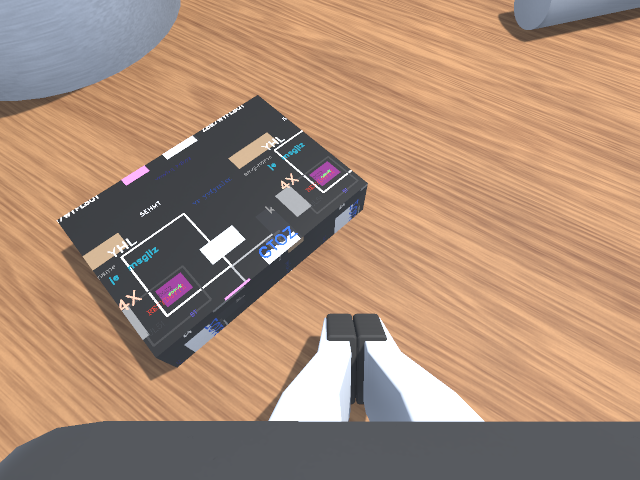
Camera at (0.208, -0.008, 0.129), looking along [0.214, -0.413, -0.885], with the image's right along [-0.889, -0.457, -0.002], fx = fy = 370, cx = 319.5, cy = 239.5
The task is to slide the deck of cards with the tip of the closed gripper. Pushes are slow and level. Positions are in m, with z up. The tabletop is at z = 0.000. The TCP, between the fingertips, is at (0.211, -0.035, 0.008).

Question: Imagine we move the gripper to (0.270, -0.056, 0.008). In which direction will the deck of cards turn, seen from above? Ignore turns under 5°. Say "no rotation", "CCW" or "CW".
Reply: no rotation

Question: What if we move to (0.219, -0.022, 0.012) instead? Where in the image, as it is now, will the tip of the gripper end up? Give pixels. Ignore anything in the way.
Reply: (308, 369)

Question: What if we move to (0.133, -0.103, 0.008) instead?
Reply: (633, 273)

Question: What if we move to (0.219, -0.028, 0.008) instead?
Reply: (319, 352)
